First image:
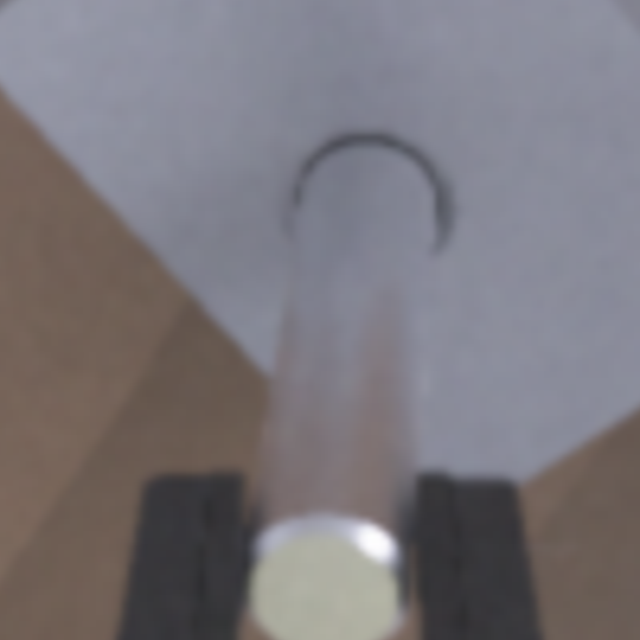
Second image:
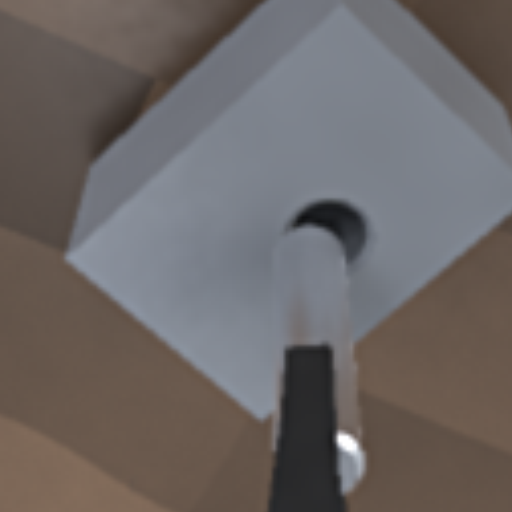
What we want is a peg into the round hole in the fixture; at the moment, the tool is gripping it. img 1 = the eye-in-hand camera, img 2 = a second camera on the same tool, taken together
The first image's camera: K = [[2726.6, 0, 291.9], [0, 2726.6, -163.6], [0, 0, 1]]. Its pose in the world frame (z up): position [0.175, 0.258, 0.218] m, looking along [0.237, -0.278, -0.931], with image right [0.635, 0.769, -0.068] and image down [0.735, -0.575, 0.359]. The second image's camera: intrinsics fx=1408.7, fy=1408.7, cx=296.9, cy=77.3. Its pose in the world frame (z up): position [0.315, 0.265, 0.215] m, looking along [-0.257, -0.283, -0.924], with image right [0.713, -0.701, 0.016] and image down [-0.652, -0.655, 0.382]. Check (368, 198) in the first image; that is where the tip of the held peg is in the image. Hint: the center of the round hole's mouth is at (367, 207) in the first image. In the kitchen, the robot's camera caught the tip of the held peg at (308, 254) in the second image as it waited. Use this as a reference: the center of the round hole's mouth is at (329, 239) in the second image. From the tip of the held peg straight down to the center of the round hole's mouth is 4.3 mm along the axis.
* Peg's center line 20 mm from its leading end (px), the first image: (352, 339)
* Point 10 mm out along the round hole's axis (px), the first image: (361, 273)
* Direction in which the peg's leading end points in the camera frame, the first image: [0.08, -0.36, 0.93]
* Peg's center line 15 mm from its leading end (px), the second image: (311, 310)
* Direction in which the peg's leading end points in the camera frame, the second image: [-0.02, -0.39, 0.92]
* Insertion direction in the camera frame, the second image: [-0.02, -0.38, 0.92]
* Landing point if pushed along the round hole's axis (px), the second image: (308, 239)
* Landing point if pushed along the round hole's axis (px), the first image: (370, 171)
